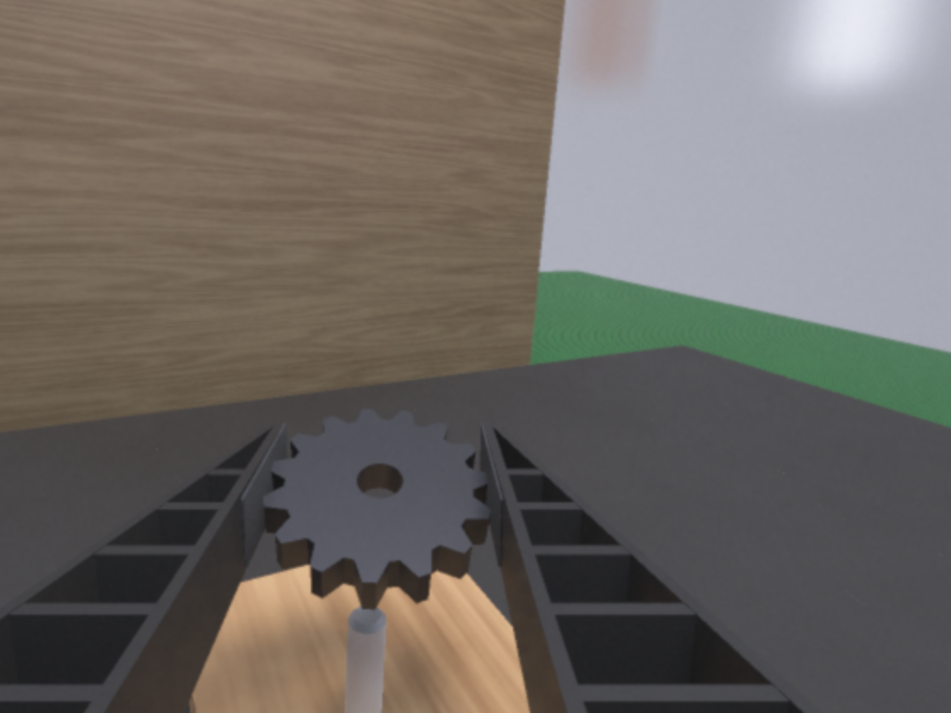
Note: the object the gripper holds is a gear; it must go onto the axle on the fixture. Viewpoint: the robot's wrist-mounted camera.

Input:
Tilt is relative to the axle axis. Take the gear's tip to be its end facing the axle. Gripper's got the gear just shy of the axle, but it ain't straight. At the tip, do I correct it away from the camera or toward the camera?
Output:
Toward

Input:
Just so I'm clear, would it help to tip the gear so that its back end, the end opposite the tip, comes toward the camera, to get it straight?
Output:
No

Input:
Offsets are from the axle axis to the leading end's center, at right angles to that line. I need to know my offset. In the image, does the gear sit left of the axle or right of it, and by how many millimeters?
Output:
Right of it, 1 mm

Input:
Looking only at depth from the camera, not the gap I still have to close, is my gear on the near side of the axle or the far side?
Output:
It's on the far side.
